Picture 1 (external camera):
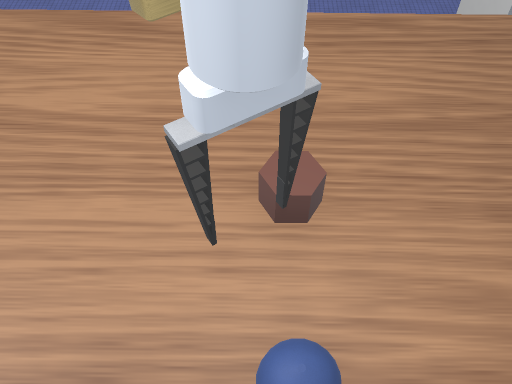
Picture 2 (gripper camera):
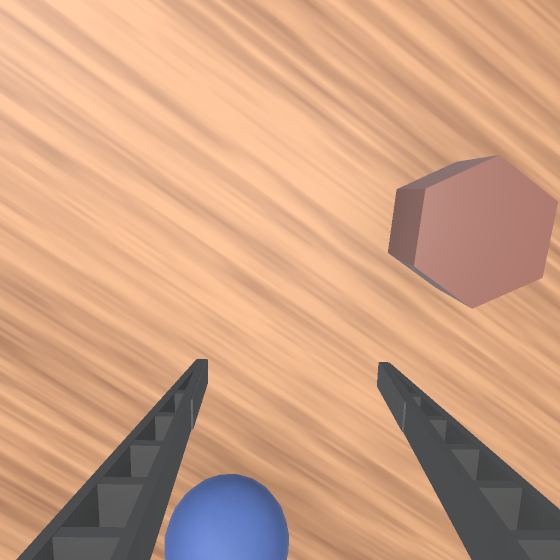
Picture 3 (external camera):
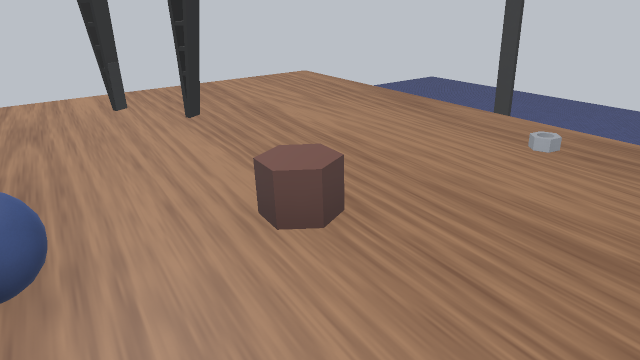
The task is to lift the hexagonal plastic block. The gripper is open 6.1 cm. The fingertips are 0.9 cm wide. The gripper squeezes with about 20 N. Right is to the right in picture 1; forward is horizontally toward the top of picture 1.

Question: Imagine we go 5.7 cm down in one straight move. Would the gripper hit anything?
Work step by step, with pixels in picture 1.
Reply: Path of the gripper's tip: (247, 221) to (248, 259)
Height above the table: 8.2 cm to 2.4 cm
Nothing is in the way.
Answer: No
